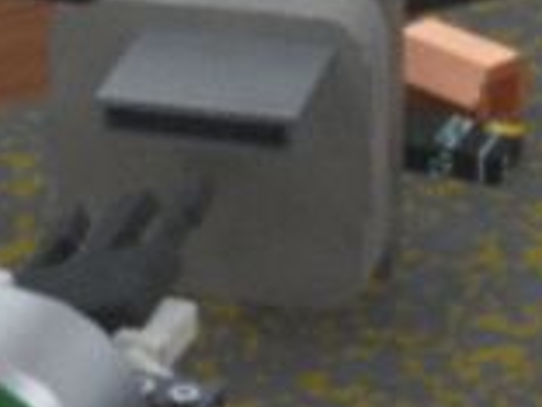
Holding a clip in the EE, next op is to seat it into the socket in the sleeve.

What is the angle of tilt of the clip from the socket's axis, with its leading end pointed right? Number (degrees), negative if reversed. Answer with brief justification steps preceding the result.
Leading end at [140, 200]
30 mm back along its center line: [79, 288]
If it were straight, that would be at [95, 270]
The difference has a component of 16.4 px left
At about 5.19 px/mm, that's 16.4 / 5.19 = 3.2 mm
Its rear end leans asin(3.2 / 30) = 6° that way, so its leading end points right
Answer: 6

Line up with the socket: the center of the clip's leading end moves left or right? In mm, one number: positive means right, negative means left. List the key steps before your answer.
Leading end at [140, 200], socket at [194, 128]
Gap along the axis ≈ 38.7 mm
Pushed straight in, it lands at [193, 119]
Its miss has a component of 0.9 px left
Scale that way ≈ 4.76 px/mm
Offset = 0.9 / 4.76 = 0.2 mm
Answer: 0.2

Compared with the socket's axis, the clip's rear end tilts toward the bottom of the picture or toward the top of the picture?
Down

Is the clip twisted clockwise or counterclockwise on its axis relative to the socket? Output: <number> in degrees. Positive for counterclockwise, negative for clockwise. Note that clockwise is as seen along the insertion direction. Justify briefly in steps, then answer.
Across its leading end, its midline runs from [134, 190] to [146, 211]
Matched to the socket, that would run from [139, 190] to [141, 211]
So it's rolled about 26° counterclockwise
Answer: 26

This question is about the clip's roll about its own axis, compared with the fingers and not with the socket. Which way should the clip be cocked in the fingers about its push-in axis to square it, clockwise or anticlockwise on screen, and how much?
clockwise, 26°

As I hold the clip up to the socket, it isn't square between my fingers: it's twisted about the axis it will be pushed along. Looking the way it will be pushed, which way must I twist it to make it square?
Clockwise

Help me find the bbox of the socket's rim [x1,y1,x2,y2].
[104, 106, 286, 151]

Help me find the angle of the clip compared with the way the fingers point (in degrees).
13

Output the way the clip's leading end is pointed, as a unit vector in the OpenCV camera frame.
[0.44, -0.46, 0.77]

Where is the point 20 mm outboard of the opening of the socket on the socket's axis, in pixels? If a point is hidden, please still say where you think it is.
[167, 169]
